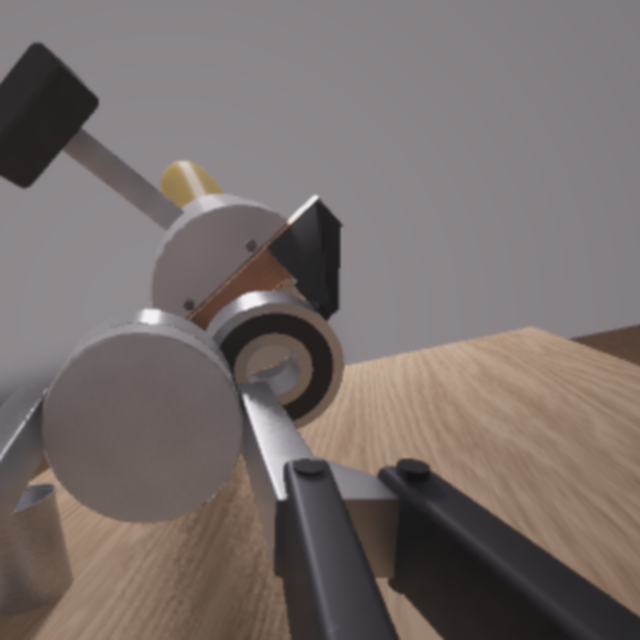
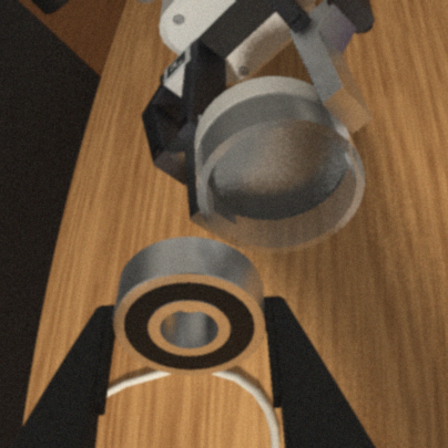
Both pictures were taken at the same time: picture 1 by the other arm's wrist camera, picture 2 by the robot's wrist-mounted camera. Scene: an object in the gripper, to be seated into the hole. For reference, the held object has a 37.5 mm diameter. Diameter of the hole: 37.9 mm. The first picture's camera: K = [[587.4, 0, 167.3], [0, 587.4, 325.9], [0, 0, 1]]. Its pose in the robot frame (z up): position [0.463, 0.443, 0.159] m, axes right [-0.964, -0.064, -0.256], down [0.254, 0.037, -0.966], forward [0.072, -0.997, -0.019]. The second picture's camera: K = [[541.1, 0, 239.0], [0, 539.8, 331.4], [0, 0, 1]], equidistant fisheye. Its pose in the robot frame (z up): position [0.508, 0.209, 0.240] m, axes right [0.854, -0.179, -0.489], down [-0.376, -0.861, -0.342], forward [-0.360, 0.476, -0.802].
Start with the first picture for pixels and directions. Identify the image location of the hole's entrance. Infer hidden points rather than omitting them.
[147, 394]

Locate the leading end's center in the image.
[273, 370]

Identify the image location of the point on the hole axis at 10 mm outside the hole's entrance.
[149, 382]

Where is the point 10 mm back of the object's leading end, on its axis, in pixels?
[267, 358]

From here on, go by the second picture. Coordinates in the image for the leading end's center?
[190, 293]

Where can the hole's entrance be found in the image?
[282, 192]

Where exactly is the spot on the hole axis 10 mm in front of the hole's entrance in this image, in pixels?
[288, 217]

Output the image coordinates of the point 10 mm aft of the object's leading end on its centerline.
[189, 321]

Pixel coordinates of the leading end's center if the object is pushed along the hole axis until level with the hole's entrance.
[189, 260]

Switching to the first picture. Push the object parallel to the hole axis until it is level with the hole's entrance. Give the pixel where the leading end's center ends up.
[281, 385]

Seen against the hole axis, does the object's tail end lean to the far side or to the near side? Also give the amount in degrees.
4° to the near side

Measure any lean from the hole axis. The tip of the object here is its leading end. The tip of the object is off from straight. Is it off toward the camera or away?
away

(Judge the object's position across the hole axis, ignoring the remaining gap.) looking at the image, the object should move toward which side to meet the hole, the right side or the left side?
the left side

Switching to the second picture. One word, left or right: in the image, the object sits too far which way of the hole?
left

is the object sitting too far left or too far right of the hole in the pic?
too far left
